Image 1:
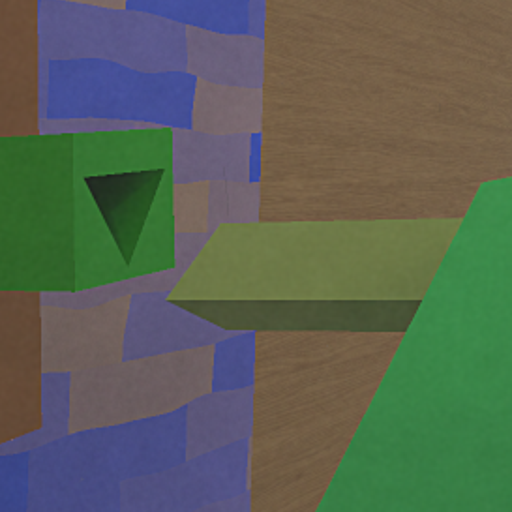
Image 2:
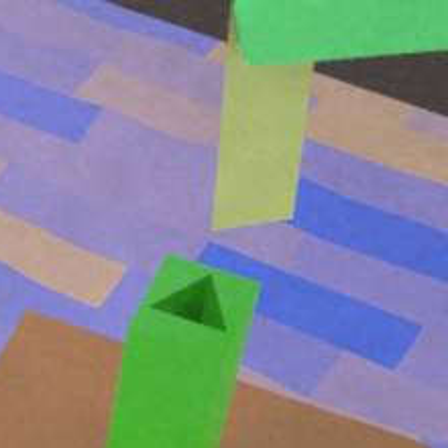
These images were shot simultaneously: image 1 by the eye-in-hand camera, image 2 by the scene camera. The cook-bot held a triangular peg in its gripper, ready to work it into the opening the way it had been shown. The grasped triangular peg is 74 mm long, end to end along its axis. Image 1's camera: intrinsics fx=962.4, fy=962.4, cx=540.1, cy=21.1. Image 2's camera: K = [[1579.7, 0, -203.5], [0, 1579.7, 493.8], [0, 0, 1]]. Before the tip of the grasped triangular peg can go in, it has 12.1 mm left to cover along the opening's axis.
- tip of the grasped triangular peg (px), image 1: [205, 283]
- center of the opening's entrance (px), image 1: [126, 204]
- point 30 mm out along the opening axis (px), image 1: [373, 198]
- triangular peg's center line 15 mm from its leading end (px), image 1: [344, 283]
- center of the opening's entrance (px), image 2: [195, 304]
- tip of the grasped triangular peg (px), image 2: [246, 209]
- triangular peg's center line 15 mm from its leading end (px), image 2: [255, 119]
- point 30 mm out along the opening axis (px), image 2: [232, 135]
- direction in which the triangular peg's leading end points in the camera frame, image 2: [0.14, 0.63, 0.76]
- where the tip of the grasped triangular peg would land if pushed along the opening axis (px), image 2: [230, 273]
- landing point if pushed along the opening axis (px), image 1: [110, 282]
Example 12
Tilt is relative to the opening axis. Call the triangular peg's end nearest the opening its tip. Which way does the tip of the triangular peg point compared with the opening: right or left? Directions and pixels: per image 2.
Right
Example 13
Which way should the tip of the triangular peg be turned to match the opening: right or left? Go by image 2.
Left
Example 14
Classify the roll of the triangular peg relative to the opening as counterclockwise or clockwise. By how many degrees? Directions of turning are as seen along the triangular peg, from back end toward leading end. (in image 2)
33 deg counterclockwise
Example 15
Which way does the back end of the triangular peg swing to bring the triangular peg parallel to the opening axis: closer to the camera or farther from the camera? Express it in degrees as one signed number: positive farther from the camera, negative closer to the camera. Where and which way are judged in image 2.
-1
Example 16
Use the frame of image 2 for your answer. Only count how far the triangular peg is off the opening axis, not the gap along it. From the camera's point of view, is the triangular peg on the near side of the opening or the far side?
The far side.
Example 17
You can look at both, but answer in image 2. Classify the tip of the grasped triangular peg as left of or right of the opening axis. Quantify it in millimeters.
4 mm right
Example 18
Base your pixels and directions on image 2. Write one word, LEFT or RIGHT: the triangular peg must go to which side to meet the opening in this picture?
LEFT
